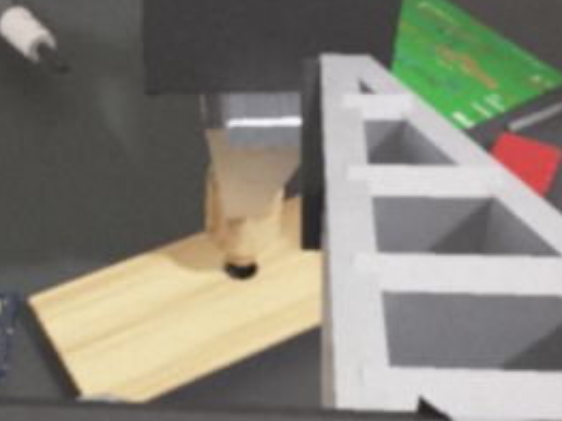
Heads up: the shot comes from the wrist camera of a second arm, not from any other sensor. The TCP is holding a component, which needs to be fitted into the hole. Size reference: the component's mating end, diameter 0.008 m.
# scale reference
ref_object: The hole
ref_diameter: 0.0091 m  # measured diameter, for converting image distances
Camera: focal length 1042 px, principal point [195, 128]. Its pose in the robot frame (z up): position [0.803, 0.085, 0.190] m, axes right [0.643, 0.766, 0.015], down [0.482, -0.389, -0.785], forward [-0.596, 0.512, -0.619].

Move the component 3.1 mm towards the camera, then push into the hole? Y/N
No. That move goes the wrong way. Shift the component 3.1 mm away from the camera. Then slide it straight in.
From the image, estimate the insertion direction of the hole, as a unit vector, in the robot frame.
[0.00, 0.00, -1.00]
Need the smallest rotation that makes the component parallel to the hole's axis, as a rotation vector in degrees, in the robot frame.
[0, 0, 0]
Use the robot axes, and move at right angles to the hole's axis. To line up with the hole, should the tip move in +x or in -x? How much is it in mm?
2.1 mm -x
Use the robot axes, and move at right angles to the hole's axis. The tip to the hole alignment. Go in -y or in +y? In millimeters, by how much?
2.2 mm +y
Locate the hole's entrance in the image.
[240, 266]
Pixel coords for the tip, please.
[241, 254]
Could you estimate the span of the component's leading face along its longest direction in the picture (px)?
32
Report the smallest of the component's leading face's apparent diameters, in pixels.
23
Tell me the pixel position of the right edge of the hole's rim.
[258, 268]
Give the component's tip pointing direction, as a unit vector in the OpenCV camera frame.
[-0.02, 0.78, 0.62]
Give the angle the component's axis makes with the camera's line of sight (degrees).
45
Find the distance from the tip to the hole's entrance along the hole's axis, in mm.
7.6
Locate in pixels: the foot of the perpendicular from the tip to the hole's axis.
[242, 245]
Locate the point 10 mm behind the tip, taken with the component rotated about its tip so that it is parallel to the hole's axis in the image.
[242, 225]
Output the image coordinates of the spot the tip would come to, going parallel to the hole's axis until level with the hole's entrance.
[239, 275]
